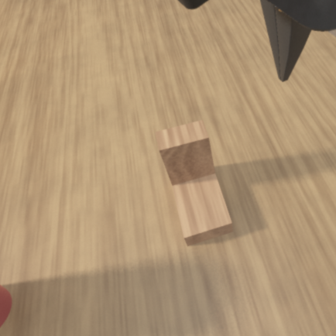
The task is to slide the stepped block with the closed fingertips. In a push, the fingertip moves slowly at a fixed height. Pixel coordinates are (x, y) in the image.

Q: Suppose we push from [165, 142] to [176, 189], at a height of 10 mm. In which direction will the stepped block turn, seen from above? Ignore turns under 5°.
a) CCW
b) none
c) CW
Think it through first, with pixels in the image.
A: In the image, it goes mostly down.
The center of mass is at [193, 178]. Projected to the push's height, it's at [196, 187].
The push's line passes left of the center of mass.
Pushing down, left of the center of mass, turns it counterclockwise.
Answer: a
